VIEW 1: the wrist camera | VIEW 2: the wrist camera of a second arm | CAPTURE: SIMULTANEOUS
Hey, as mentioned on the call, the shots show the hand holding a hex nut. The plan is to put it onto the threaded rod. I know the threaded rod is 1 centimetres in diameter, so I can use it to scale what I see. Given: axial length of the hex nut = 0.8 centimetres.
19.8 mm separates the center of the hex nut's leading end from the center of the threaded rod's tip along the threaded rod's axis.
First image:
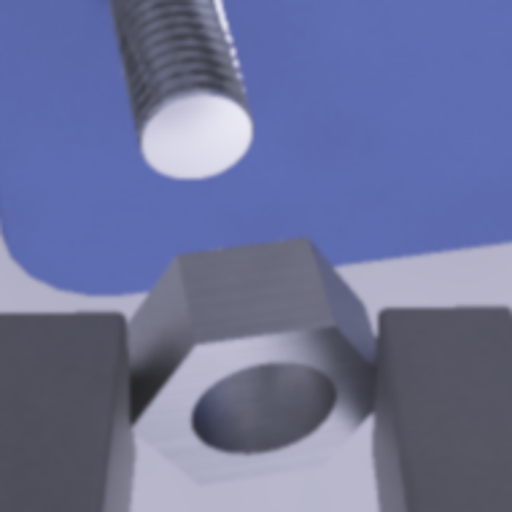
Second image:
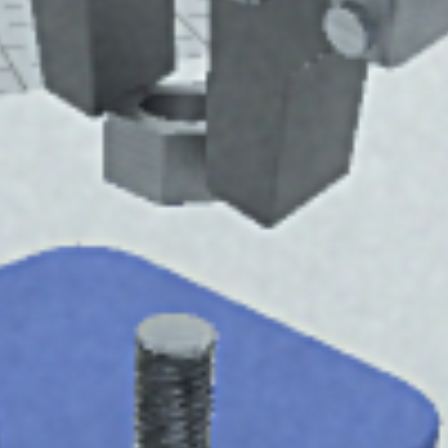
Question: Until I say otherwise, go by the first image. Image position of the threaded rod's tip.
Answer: (197, 138)
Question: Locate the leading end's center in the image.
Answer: (241, 318)
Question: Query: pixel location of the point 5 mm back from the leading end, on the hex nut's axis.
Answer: (254, 370)
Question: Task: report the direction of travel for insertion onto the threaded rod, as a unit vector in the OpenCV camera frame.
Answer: [-0.20, -0.71, 0.67]
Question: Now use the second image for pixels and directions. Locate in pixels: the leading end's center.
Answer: (182, 176)
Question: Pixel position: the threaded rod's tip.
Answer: (175, 330)
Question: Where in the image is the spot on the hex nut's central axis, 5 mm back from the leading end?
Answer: (184, 135)
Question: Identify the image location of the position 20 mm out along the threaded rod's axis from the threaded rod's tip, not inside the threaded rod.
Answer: (182, 175)
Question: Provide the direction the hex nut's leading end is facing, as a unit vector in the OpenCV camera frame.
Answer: [-0.06, 0.88, 0.47]
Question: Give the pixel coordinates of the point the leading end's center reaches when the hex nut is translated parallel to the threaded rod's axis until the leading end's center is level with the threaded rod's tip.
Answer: (176, 330)
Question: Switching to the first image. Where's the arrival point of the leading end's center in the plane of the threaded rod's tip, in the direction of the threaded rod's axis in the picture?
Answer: (196, 138)
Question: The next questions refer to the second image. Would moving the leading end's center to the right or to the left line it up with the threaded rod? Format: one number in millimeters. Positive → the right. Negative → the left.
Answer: -0.1
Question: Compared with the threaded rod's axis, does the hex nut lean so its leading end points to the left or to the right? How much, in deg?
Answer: right, 0.1 degrees
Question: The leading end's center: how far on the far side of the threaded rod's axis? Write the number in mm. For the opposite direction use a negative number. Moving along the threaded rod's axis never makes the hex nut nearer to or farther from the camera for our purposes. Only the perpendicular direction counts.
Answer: 0.0
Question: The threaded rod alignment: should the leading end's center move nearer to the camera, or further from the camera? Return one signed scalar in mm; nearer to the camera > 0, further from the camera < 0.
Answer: 0.0
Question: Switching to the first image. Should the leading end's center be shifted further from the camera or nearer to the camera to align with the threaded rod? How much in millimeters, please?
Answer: 0.0 mm
